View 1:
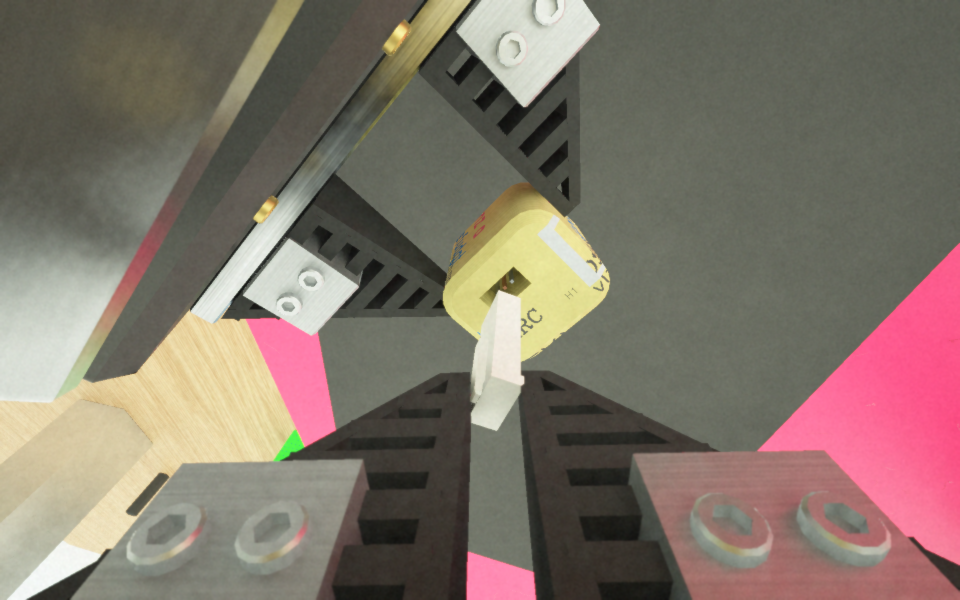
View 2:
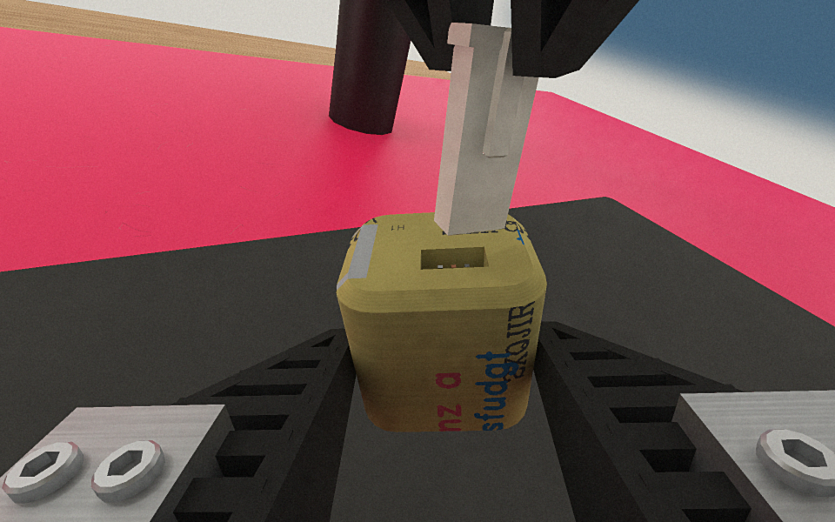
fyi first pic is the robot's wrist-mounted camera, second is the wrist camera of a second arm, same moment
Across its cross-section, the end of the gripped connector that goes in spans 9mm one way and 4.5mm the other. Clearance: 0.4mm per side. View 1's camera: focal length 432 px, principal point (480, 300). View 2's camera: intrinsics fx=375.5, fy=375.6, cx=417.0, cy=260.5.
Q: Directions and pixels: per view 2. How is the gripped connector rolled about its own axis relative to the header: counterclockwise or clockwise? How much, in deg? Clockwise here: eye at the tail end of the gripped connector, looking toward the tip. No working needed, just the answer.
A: counterclockwise, 23 deg
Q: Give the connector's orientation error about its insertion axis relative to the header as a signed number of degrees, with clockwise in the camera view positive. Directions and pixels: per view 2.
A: -23°
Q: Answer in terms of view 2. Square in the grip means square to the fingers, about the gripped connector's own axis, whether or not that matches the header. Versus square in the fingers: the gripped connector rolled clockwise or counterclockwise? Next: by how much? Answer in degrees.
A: clockwise, 23 deg
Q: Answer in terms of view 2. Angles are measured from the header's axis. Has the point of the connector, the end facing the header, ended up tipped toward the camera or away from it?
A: Toward the camera
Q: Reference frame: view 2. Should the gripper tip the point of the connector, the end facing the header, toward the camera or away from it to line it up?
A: Away from it
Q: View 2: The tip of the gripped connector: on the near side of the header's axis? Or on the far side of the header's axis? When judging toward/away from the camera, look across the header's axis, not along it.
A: far side
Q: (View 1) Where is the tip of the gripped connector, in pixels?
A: (500, 311)
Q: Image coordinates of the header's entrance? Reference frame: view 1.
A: (505, 290)
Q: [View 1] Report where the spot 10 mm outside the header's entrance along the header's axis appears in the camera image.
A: (507, 313)
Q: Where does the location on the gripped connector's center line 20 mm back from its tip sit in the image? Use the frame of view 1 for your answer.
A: (495, 384)
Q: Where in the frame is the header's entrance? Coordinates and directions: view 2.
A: (453, 257)
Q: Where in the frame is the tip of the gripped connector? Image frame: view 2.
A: (468, 226)
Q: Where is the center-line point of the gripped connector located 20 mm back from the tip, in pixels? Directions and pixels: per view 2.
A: (495, 69)
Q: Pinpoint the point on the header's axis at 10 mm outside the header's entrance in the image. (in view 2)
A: (452, 195)
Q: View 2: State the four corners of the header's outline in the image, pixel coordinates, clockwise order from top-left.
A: (420, 249), (484, 246), (489, 266), (420, 269)
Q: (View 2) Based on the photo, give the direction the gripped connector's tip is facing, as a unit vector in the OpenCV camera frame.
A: [-0.08, 0.85, 0.53]
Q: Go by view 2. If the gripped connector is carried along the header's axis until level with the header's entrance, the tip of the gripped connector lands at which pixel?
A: (468, 253)
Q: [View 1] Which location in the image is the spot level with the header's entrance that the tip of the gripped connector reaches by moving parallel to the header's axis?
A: (500, 300)
